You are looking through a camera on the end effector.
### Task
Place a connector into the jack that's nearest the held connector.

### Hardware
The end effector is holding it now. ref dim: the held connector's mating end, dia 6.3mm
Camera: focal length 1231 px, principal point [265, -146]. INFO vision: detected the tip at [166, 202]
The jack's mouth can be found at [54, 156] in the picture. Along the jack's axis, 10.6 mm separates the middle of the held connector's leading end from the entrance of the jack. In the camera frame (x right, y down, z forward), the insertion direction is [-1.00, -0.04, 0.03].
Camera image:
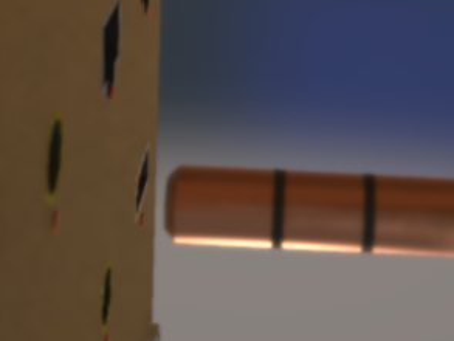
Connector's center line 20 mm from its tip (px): [402, 214]
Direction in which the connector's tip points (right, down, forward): [-1.00, -0.04, 0.03]
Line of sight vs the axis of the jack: 79.8°
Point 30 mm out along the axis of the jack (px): [392, 173]
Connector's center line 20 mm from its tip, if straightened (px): [402, 214]
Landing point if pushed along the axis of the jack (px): [43, 196]
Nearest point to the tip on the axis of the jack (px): [173, 162]
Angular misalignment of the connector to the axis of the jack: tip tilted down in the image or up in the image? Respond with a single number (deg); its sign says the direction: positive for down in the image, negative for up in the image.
0.0
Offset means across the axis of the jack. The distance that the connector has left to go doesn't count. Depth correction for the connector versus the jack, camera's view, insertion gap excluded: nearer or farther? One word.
farther
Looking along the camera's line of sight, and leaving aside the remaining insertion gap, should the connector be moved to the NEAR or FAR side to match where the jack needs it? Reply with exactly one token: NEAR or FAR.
FAR
